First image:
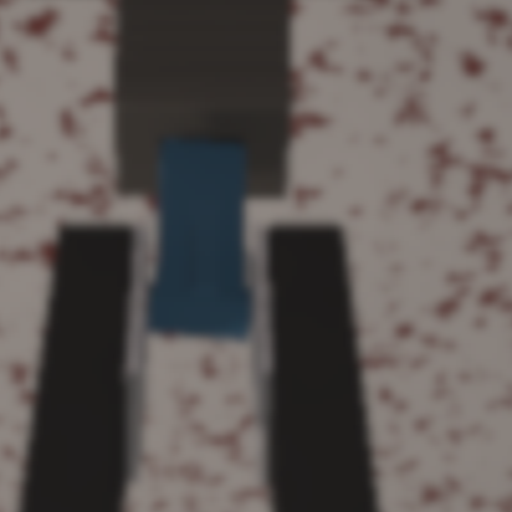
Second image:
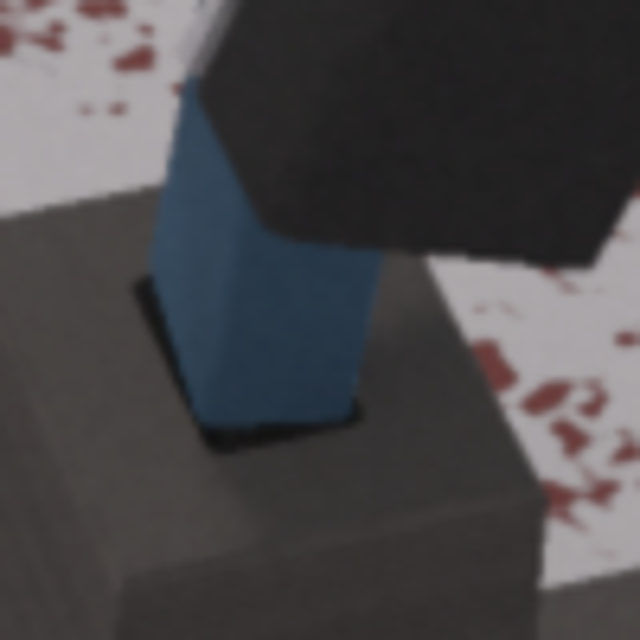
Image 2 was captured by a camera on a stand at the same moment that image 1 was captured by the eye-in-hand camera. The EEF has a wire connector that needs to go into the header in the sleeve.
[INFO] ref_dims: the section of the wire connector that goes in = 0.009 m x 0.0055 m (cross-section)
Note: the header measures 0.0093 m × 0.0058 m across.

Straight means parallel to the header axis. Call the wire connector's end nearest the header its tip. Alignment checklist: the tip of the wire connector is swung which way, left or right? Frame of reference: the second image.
left
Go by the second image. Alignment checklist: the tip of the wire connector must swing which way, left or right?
right
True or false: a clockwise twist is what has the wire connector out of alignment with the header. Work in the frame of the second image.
True
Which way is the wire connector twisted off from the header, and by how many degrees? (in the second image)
Clockwise, 6.5°
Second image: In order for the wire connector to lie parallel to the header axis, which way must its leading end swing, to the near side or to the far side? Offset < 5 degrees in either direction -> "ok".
ok
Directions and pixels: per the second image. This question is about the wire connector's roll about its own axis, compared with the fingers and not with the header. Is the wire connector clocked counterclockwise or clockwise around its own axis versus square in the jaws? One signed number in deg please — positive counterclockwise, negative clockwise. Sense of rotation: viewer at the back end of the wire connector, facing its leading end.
-6.5
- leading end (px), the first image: (202, 158)
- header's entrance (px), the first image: (201, 155)
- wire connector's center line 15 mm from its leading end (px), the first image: (200, 258)
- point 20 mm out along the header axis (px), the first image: (200, 304)
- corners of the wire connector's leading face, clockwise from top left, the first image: (163, 136), (246, 143), (239, 180), (157, 173)
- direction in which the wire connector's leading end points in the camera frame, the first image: [0.07, -0.74, 0.67]
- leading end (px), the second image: (247, 342)
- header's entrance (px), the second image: (246, 351)
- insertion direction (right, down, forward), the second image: [-0.11, 0.78, 0.62]
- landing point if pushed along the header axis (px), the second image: (247, 352)
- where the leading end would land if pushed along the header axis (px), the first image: (202, 155)
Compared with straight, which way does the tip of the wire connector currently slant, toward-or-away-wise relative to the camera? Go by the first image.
Away from the camera
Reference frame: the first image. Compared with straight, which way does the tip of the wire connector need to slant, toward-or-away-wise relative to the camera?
Toward the camera
